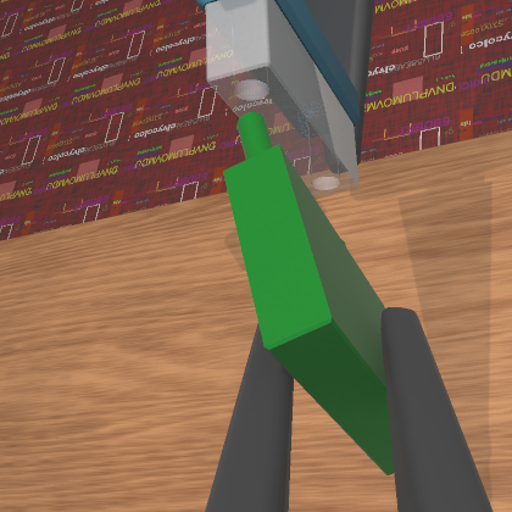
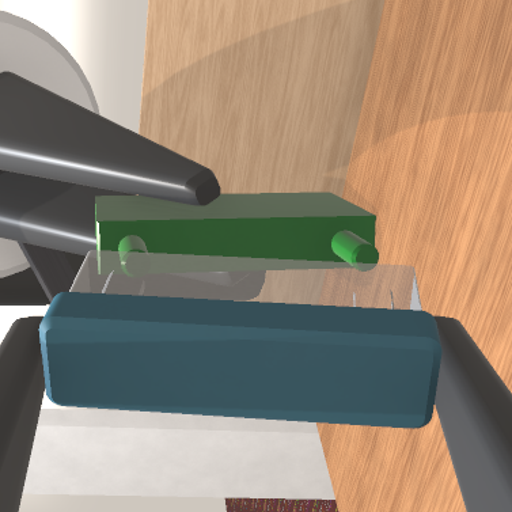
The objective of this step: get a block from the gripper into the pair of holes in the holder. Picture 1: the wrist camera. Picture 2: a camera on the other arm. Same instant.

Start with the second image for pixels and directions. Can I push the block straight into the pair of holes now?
Not yet. Swing the block's back end 11.5° right and 17.0° toward the camera, pivoting on its leading end. Then push it straight in.
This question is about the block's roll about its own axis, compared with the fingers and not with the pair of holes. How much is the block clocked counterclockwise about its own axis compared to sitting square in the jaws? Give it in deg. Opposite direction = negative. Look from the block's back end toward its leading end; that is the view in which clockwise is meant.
23.4
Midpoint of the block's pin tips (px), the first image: (295,188)
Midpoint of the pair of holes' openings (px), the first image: (292,141)
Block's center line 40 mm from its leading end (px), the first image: (351,369)
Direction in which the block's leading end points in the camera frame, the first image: [-0.22, -0.76, 0.61]
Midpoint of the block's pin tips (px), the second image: (252,261)
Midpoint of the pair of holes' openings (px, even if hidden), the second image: (248,289)
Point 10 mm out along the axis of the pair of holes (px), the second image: (252,259)
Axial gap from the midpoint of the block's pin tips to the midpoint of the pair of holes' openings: 9.6 mm
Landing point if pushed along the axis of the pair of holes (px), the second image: (248,289)
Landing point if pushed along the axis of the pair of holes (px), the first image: (293,142)
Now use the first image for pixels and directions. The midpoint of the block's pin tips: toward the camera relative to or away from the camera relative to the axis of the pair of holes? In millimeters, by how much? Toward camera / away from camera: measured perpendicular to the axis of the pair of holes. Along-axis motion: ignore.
Away, 0.1 mm
